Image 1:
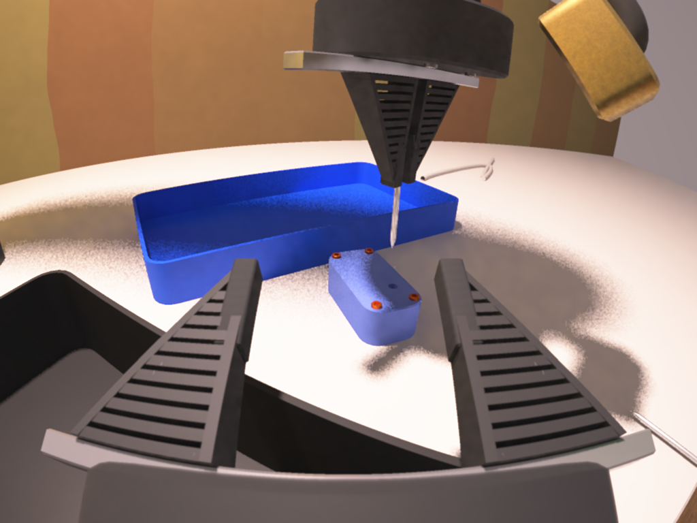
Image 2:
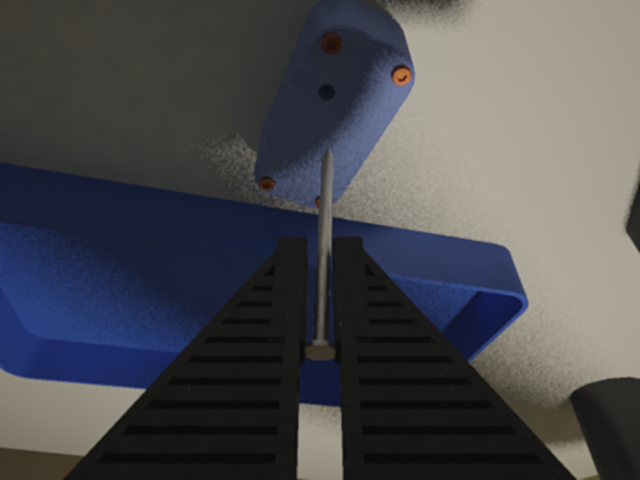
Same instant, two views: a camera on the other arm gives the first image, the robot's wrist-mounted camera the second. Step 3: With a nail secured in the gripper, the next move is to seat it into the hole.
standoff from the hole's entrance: 20.6 mm
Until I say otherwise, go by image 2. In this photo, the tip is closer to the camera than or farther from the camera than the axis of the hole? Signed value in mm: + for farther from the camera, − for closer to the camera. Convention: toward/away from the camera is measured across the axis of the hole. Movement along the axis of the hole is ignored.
3.3
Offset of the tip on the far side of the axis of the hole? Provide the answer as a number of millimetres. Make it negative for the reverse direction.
3.3
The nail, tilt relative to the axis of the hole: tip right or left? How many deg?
right, 2°
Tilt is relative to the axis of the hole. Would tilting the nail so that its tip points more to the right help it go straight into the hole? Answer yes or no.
no
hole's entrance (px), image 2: (326, 92)
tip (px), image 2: (327, 146)
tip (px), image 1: (392, 248)
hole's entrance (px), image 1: (393, 286)
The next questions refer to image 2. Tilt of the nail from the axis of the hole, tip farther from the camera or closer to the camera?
closer
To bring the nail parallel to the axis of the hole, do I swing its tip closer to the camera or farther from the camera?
farther
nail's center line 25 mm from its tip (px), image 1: (396, 198)
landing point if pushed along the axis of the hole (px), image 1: (387, 283)
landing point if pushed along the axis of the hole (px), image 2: (327, 103)
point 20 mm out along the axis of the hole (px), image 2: (326, 134)
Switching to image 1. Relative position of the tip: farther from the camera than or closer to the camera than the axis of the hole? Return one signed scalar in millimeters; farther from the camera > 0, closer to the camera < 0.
1.6
